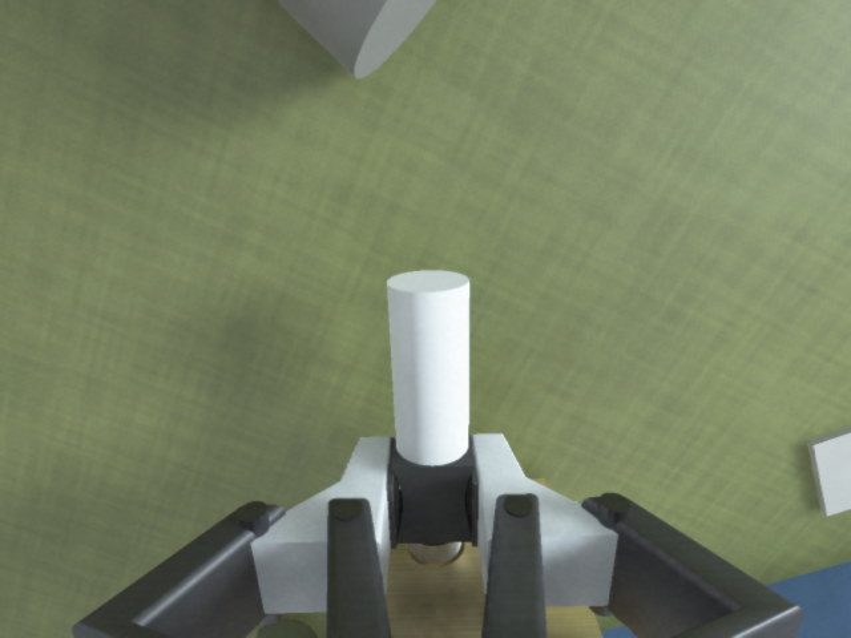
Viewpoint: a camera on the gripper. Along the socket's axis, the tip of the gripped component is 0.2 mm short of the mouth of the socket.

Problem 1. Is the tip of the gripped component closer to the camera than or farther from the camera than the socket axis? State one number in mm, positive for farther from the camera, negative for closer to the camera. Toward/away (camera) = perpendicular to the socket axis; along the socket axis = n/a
-0.4
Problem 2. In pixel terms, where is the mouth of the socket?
(435, 542)
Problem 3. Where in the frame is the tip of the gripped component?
(434, 543)
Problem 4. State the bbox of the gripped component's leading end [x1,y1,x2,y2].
[410, 525, 459, 564]
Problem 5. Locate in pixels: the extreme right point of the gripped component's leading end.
(459, 543)
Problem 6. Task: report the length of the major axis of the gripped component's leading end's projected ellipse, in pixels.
49 px
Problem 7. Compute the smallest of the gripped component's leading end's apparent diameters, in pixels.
39 px
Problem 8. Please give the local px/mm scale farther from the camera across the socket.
3.7
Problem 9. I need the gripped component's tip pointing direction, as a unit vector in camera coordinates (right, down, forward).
[0.03, 0.94, 0.34]
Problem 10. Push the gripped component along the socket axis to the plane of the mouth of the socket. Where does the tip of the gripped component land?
(434, 544)
